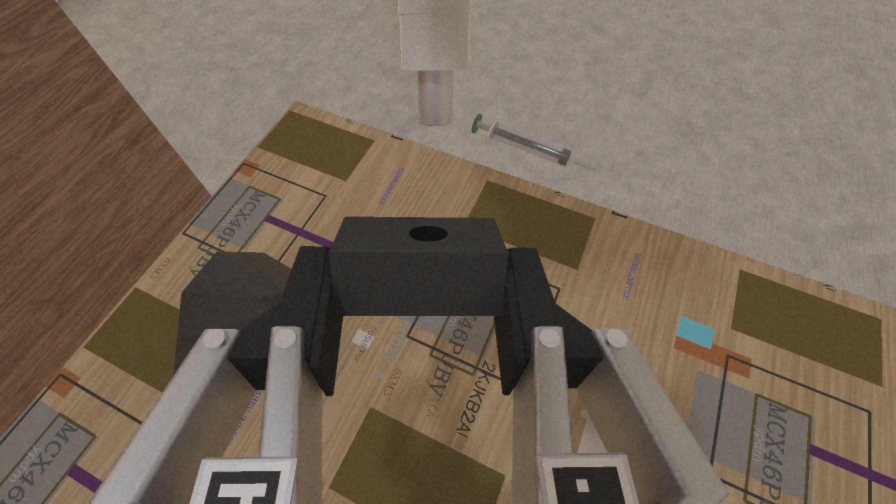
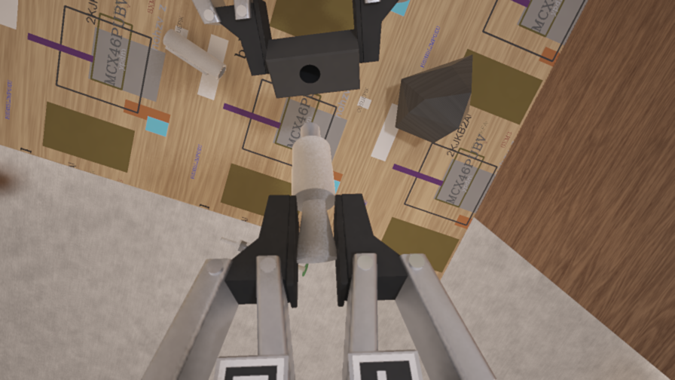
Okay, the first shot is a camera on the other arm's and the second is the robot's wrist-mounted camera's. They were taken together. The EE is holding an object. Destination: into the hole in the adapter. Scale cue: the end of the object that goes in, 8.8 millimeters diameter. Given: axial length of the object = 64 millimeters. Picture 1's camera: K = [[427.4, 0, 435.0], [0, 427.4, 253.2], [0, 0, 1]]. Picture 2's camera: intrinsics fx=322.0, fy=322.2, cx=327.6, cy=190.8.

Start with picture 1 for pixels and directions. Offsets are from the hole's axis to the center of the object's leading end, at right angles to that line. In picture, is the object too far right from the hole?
Yes
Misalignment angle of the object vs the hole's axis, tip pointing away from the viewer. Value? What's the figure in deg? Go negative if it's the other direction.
-1
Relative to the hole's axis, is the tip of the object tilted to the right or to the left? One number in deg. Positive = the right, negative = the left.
2
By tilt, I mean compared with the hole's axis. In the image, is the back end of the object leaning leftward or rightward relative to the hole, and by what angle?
Leftward, 2°
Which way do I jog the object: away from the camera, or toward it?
toward
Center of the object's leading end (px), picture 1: x=435, y=123
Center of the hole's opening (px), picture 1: x=428, y=233
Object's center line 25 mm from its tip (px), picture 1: x=434, y=11
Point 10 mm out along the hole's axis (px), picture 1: x=429, y=196
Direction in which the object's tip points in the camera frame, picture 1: [0.01, 0.90, 0.43]
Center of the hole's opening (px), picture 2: x=309, y=74
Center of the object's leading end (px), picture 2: x=310, y=129
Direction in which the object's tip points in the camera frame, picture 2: [-0.07, -0.80, 0.60]
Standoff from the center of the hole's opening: 25.6 mm
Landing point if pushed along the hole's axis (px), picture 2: x=310, y=95
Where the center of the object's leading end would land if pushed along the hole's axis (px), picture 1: x=433, y=216
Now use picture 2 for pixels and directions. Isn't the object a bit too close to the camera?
No
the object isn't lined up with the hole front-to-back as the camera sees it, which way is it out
back, away from the camera
